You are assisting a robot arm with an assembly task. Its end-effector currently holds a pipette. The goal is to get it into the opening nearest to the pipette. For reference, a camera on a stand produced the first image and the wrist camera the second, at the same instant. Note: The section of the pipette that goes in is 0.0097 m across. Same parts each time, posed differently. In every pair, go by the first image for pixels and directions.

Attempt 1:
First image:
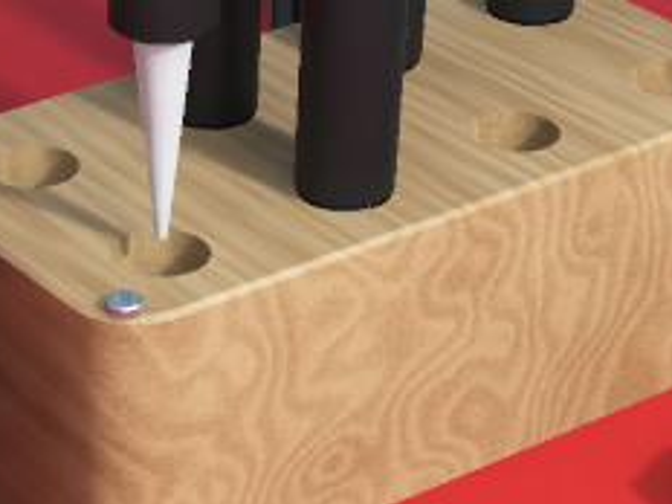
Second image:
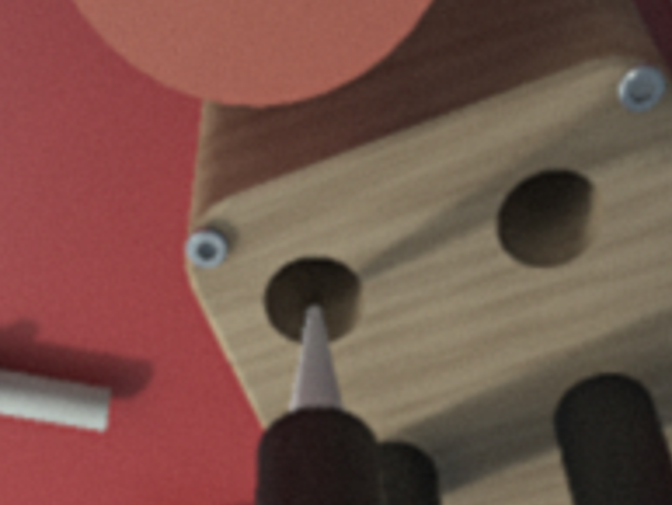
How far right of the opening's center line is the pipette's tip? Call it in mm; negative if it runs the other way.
0
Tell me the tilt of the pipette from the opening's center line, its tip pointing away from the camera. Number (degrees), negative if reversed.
0
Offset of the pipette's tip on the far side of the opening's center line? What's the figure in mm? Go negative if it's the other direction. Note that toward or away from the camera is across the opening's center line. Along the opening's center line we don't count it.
0
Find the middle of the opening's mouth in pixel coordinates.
(160, 252)

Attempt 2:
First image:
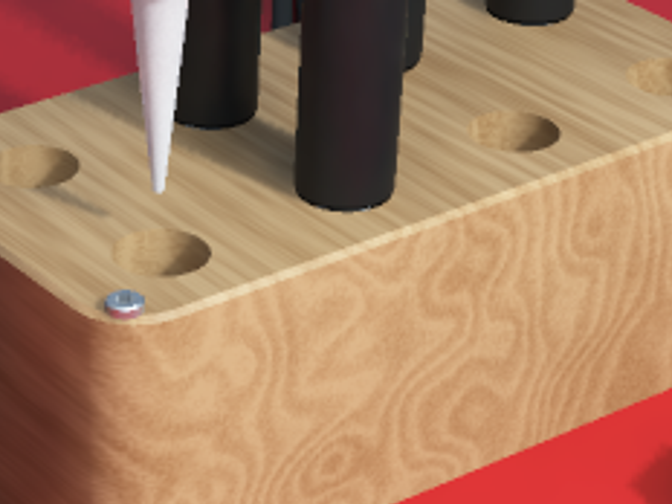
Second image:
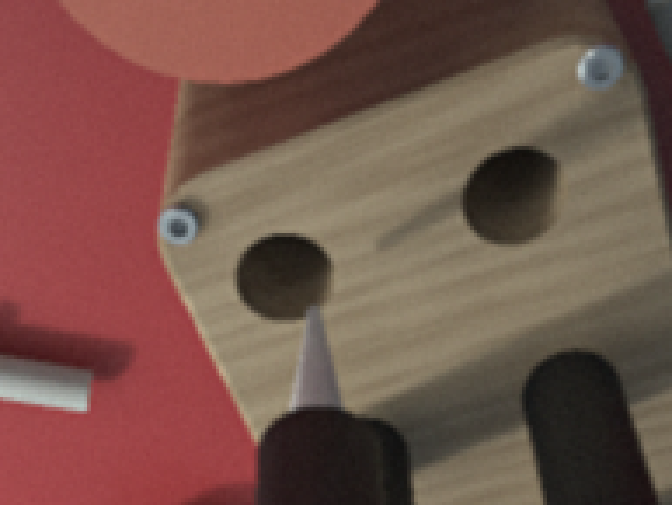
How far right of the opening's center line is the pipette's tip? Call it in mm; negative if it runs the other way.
-1
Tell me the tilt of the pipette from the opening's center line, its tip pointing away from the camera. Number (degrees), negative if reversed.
0
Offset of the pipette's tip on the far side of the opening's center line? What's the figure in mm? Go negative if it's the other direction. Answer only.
5
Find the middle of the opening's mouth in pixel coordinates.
(160, 252)

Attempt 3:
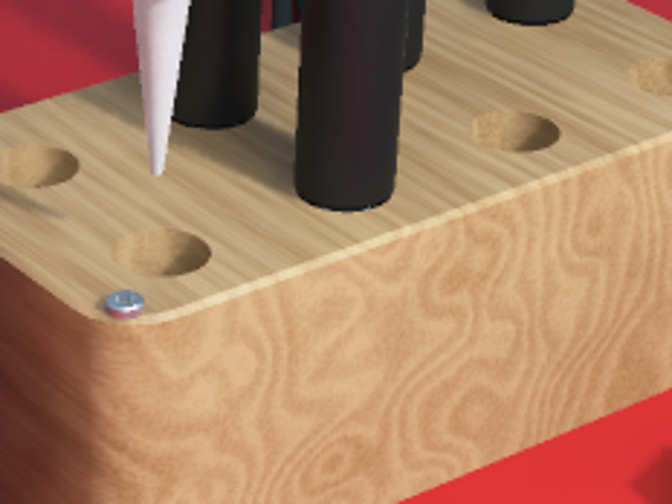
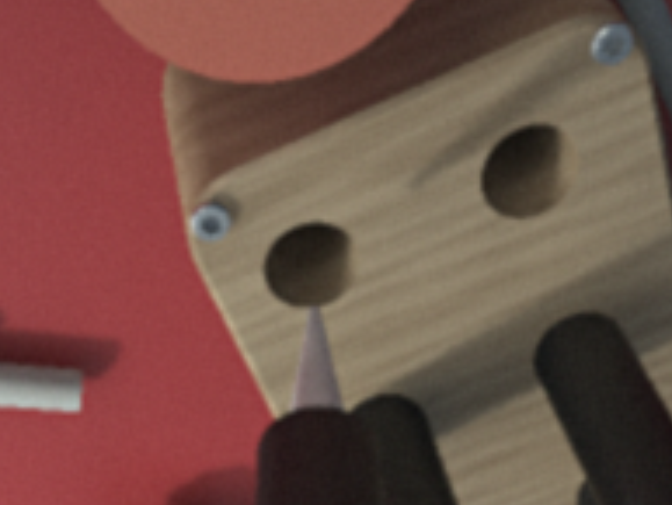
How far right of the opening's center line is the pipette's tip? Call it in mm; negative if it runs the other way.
-1
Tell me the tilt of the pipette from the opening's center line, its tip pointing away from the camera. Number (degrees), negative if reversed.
8
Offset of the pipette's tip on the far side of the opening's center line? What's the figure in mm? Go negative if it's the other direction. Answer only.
-2
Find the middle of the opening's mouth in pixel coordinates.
(160, 252)

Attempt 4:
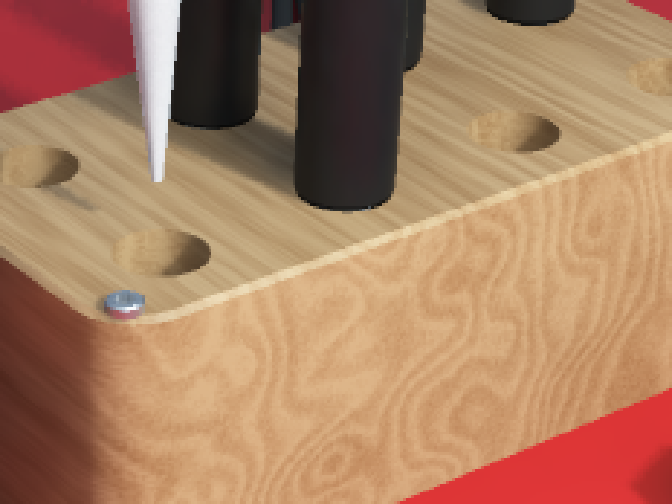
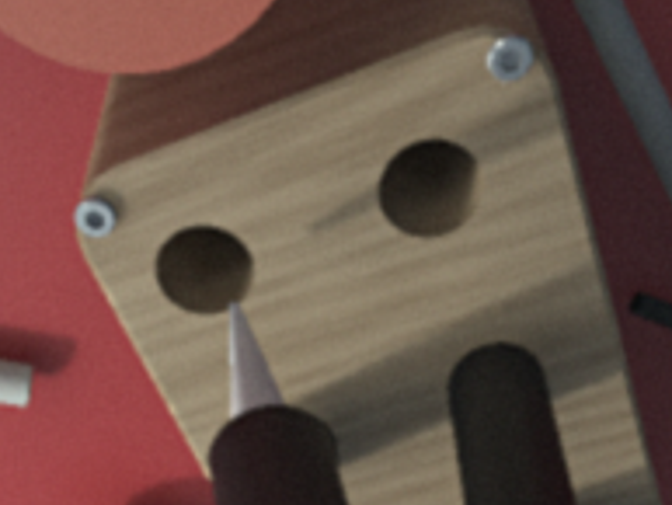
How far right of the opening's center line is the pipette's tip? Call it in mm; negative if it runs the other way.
-1
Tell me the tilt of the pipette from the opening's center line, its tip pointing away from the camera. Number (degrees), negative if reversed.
-9
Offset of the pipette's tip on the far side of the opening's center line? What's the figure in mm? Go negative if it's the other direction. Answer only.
5
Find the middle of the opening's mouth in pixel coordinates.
(160, 252)

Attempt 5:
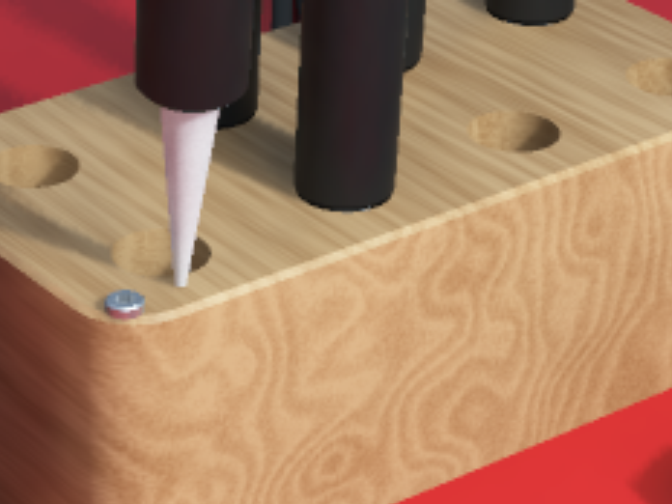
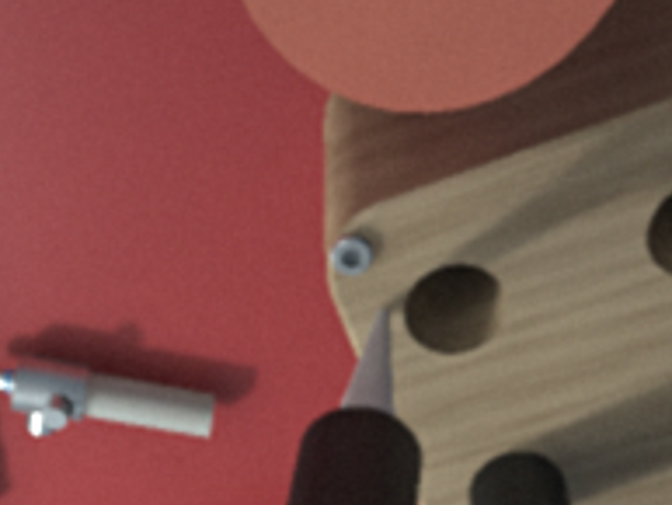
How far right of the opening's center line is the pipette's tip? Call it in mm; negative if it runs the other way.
3
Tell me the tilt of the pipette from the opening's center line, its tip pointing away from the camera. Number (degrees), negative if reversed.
7
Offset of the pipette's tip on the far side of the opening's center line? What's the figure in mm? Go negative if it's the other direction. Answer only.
-11
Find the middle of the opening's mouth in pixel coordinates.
(160, 252)

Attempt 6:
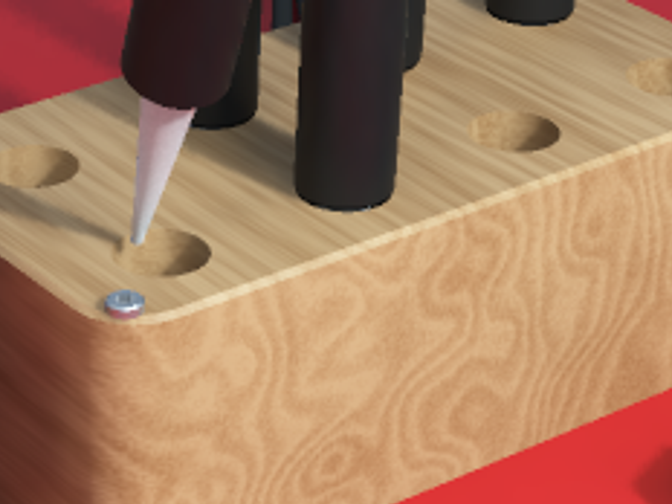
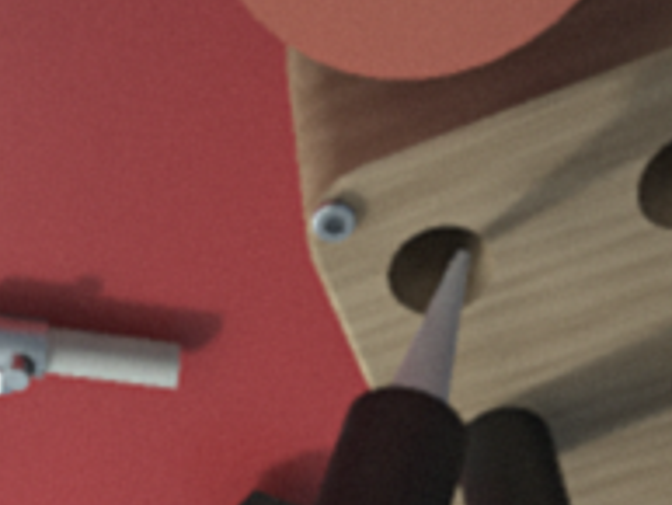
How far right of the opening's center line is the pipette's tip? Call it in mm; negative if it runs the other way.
-4
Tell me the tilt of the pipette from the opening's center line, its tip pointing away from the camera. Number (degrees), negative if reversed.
18
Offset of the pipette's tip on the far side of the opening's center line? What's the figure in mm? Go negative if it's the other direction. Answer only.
2
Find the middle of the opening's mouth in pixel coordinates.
(160, 252)
